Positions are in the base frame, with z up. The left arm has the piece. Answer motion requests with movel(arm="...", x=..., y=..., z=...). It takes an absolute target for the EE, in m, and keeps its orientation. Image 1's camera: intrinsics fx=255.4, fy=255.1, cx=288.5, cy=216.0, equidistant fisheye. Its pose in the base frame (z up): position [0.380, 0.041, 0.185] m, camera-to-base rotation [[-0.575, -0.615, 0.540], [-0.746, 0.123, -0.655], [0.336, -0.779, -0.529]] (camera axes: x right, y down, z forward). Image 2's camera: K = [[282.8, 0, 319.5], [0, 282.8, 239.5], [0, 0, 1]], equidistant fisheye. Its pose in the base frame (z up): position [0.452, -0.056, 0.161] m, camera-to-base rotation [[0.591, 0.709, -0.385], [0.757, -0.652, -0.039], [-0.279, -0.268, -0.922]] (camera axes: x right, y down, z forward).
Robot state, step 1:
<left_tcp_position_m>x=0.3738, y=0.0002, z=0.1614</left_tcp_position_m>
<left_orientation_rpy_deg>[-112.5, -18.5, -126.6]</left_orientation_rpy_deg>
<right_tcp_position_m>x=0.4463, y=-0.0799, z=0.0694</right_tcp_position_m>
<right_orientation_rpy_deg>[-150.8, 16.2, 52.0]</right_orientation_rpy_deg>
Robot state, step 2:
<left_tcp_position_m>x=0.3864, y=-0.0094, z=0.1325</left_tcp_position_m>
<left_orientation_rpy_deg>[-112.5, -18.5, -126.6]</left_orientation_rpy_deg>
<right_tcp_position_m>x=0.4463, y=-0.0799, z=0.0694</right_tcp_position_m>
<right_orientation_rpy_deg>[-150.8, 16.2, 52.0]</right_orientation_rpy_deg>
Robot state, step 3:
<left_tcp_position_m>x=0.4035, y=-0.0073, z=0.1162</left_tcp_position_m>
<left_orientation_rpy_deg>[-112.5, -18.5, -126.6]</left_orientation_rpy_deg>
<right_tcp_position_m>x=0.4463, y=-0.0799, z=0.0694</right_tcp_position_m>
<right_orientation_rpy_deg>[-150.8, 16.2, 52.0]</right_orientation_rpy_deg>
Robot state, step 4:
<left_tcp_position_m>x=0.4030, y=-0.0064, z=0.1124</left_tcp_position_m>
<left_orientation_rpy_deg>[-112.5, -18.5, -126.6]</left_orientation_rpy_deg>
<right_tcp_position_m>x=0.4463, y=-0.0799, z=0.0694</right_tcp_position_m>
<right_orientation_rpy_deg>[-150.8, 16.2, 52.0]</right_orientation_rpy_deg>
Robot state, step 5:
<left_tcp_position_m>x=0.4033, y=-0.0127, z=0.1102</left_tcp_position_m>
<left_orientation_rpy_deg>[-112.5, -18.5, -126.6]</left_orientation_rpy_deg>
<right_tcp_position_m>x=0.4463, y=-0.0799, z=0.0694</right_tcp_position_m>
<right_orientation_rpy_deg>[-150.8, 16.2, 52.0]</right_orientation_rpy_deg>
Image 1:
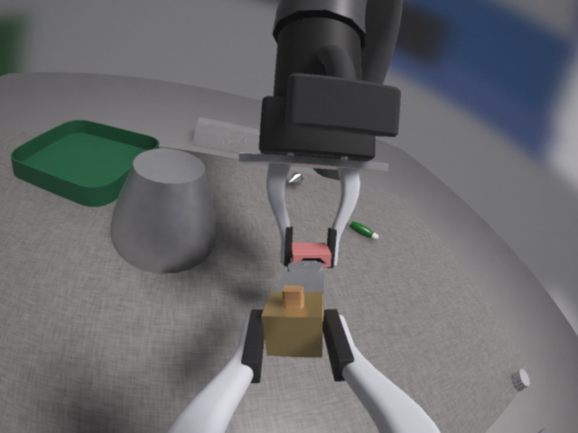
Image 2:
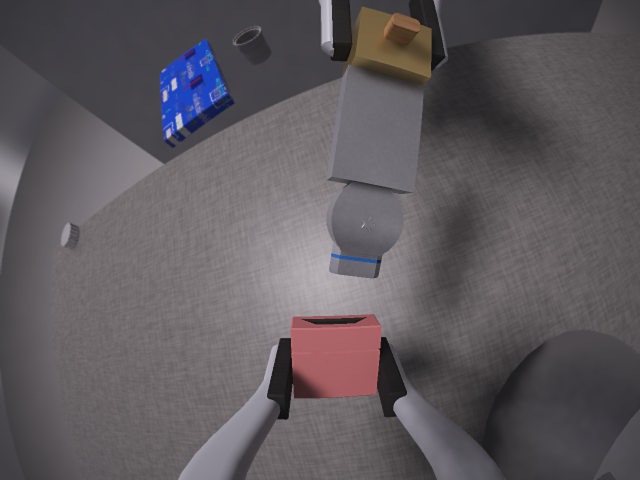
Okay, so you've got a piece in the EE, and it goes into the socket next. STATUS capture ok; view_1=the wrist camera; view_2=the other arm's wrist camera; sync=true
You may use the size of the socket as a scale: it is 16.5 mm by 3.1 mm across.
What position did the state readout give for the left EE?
x=0.4033, y=-0.0127, z=0.1102
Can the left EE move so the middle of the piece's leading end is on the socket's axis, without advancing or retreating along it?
movel(arm="left", x=0.3984, y=-0.0161, z=0.1071)
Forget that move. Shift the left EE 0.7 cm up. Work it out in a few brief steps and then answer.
Now at x=0.4033, y=-0.0127, z=0.1102
Move by x=0.0000, y=0.0000, z=0.0070
x: 0.4033 + 0.0000 = 0.4033
y: -0.0127 + 0.0000 = -0.0127
z: 0.1102 + 0.0070 = 0.1172
Final answer: movel(arm="left", x=0.4033, y=-0.0127, z=0.1172)
